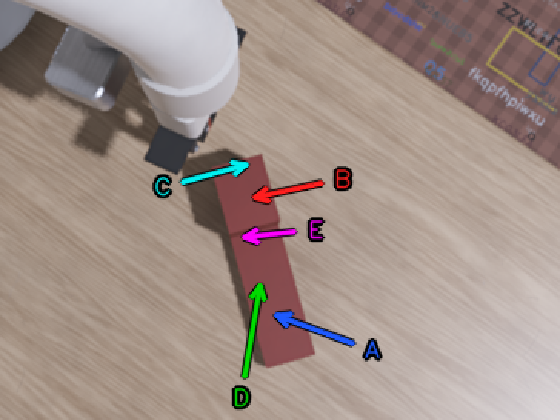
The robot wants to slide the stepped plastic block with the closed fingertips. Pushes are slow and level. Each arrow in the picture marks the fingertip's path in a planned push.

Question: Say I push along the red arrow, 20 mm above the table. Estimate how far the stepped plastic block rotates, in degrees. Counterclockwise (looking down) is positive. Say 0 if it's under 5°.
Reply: 20
